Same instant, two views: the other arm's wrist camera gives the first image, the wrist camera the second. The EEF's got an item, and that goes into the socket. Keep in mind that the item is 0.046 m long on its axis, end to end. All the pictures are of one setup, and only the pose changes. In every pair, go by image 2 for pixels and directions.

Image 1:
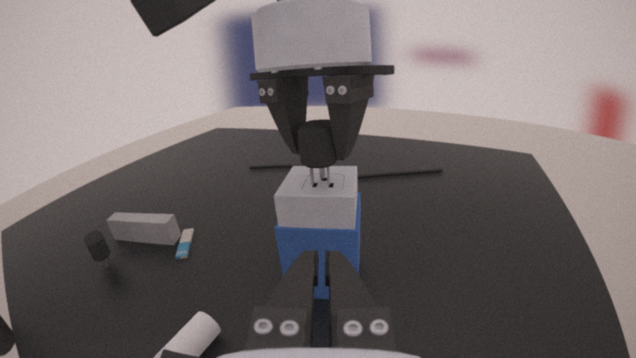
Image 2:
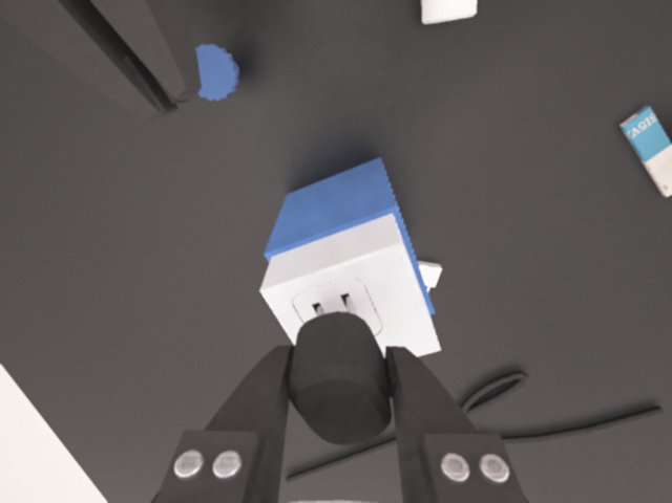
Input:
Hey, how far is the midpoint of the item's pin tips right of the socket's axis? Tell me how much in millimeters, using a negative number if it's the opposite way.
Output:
1
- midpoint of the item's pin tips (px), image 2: [341, 315]
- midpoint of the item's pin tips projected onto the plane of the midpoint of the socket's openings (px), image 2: [341, 313]
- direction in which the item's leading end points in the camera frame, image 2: [0.02, -0.50, 0.87]

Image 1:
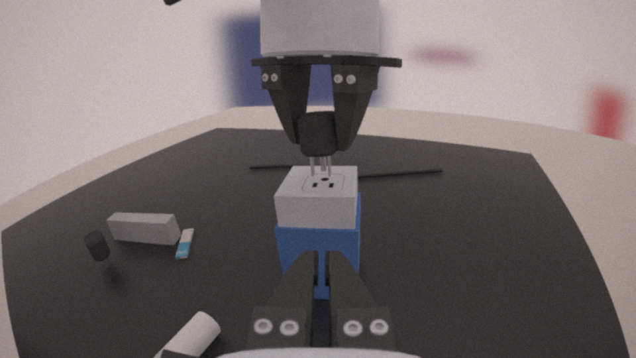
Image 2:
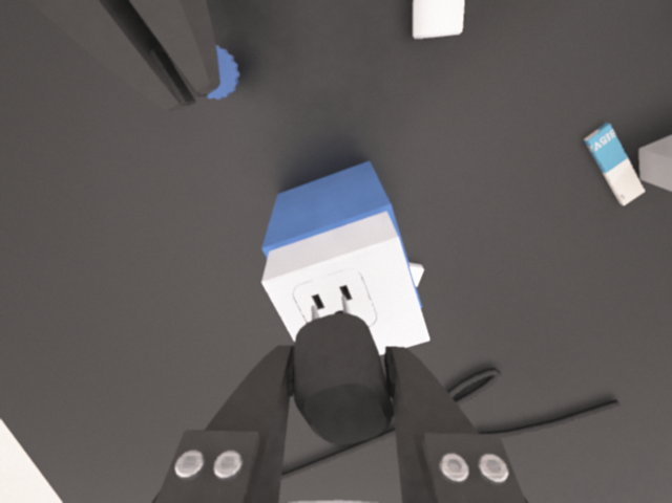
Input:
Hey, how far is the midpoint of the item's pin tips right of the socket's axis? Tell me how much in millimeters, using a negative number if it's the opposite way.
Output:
-1
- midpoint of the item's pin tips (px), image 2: [334, 314]
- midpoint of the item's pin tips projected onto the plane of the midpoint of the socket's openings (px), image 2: [333, 300]
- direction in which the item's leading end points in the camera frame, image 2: [-0.09, -0.53, 0.84]
